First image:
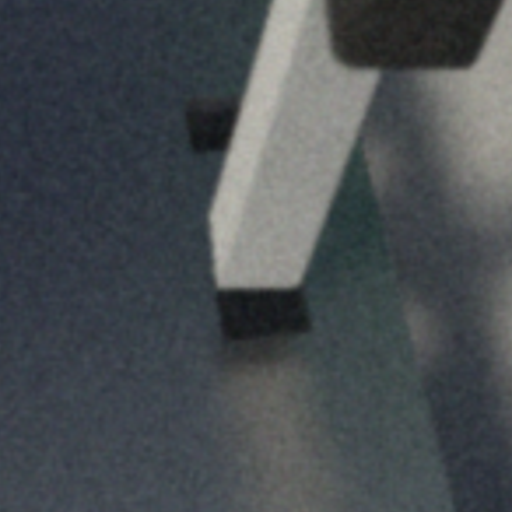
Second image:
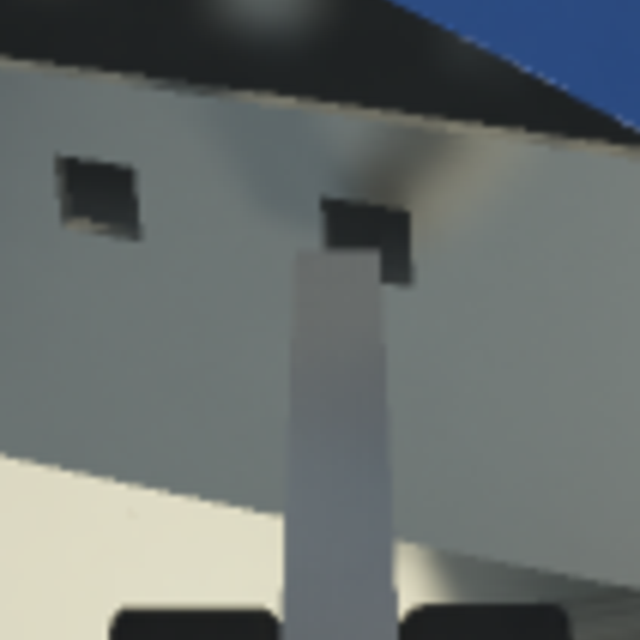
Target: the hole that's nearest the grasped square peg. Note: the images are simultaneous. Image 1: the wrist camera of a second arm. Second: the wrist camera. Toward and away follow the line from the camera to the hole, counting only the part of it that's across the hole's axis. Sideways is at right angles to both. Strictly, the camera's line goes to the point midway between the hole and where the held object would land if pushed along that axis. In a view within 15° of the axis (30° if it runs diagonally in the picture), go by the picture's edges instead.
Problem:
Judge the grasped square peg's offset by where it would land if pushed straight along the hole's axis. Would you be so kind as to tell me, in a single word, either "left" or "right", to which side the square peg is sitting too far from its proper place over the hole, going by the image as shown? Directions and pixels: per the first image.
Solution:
left
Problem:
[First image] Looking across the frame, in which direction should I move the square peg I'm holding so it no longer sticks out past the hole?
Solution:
To the right.
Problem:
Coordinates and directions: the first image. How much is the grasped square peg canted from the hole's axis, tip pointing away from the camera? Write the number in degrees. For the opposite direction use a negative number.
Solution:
19
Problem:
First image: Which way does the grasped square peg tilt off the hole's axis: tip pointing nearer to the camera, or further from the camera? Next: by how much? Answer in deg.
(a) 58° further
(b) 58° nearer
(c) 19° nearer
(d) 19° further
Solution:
d
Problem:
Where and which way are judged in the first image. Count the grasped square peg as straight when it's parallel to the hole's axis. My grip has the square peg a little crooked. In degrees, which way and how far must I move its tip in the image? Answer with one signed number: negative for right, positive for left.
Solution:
-10°
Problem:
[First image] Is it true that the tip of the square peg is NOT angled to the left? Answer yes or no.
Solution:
no
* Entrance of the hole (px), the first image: (262, 304)
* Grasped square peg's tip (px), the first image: (254, 251)
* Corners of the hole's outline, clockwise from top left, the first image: (212, 278), (301, 269), (314, 331), (223, 342)
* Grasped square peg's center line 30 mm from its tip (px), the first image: (312, 78)
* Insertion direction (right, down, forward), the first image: [-0.02, 0.72, 0.69]
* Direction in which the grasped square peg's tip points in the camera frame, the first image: [-0.22, 0.46, 0.86]
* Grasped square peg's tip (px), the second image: (337, 287)
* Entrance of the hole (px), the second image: (366, 242)
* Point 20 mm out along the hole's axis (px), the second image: (290, 374)
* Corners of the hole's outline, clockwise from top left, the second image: (320, 196), (411, 210), (412, 288), (324, 273)
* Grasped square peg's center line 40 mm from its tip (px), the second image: (339, 552)
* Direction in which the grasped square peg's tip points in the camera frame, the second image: [-0.02, -0.45, 0.89]
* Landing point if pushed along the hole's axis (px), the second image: (361, 246)
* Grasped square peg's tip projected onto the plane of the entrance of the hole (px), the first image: (256, 301)
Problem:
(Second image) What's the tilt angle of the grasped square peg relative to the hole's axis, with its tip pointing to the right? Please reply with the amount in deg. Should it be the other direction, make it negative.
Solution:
-14
